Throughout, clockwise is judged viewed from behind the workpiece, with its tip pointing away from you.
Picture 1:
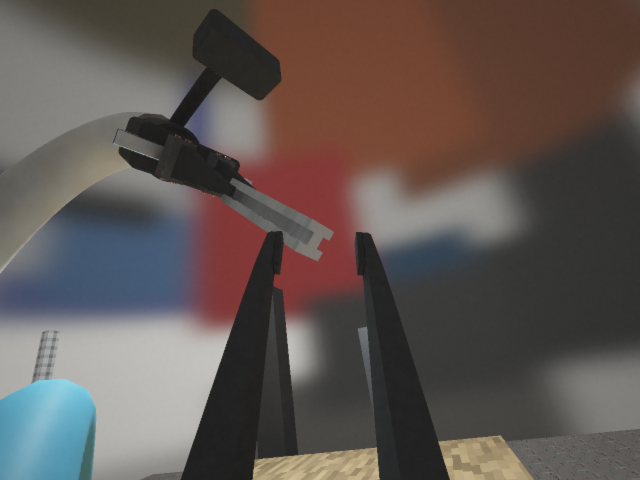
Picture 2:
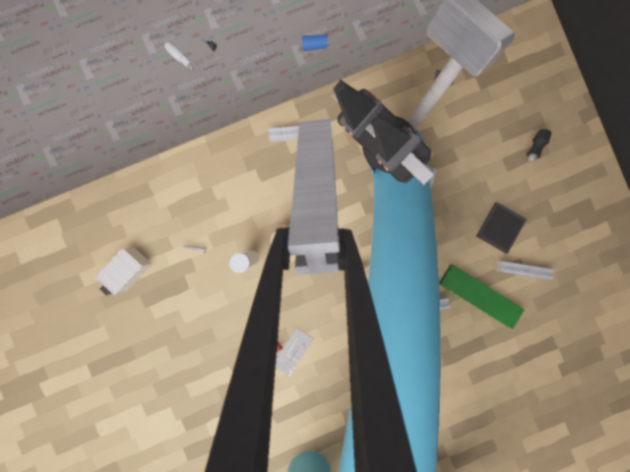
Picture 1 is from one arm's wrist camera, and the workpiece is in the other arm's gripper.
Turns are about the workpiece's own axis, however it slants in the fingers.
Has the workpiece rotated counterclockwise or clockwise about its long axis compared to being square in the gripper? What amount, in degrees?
counterclockwise, 8°
